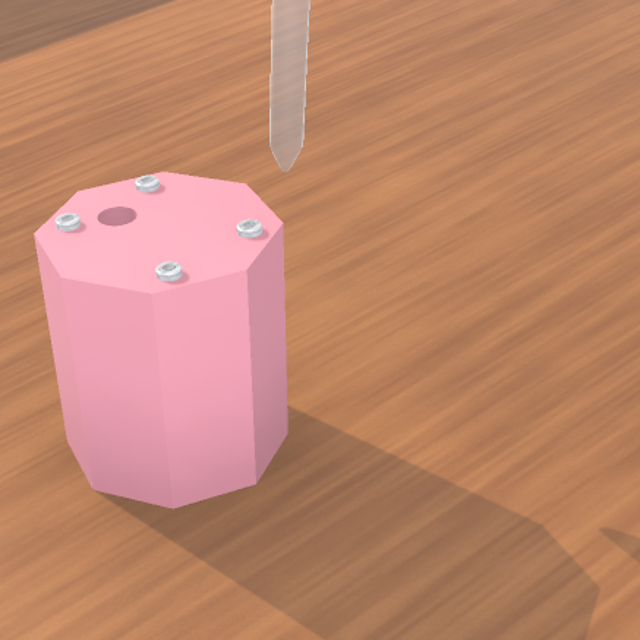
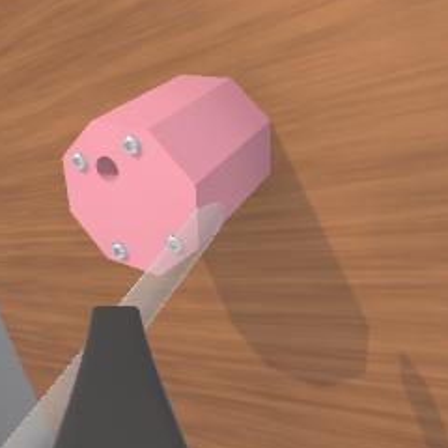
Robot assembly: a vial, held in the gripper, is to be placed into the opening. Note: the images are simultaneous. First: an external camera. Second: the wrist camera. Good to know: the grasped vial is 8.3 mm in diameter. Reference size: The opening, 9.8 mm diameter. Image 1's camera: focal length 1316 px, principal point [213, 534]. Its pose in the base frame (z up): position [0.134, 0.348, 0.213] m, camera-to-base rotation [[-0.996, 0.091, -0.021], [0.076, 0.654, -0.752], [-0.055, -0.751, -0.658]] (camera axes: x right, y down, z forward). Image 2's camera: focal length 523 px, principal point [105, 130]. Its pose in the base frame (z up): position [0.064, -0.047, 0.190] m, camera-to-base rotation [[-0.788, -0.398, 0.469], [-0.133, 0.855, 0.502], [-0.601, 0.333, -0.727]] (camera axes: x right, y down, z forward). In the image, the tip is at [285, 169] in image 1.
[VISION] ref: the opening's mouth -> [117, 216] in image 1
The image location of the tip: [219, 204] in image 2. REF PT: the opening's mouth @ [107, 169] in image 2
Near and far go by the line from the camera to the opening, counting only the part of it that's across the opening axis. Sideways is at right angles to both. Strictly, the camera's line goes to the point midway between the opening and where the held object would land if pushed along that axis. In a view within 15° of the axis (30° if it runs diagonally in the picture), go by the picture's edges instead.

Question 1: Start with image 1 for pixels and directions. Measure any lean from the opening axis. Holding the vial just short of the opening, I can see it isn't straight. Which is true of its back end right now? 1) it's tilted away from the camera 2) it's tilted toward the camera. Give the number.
2

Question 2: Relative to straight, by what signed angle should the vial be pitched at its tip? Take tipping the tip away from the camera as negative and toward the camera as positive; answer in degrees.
+11°

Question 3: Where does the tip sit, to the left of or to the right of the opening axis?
Right

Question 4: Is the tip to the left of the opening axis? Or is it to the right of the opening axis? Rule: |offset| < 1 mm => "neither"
Right

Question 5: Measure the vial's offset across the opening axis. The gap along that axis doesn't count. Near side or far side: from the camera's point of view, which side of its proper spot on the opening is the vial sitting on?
Far side

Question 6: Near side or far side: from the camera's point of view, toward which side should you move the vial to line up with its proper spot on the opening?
Near side

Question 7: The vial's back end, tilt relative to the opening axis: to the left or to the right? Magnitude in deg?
2 degrees right

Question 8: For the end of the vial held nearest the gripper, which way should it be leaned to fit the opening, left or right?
left

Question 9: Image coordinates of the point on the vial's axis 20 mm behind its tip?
[287, 98]

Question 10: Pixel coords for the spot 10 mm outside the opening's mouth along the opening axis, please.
[112, 177]

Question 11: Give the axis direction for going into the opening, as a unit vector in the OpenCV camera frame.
[0.06, 0.75, 0.66]

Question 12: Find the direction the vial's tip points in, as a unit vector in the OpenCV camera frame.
[0.01, 0.62, 0.78]

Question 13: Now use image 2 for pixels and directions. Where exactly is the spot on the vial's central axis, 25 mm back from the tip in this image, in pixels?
[176, 259]

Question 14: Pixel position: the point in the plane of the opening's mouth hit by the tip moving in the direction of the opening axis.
[224, 200]

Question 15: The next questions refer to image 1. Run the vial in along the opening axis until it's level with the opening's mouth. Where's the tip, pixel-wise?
[285, 180]

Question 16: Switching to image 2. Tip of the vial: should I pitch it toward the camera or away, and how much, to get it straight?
Away, 8°

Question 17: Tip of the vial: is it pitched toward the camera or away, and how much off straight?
Toward, 8°
